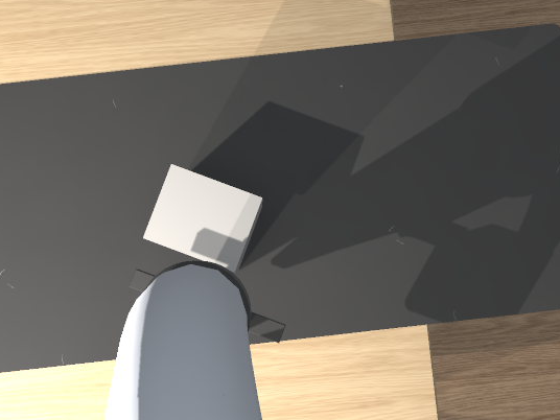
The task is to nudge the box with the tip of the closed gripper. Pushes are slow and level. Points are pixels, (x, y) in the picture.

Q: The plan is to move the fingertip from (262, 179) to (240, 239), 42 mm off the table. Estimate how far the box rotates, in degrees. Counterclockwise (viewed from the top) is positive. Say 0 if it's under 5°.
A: -29
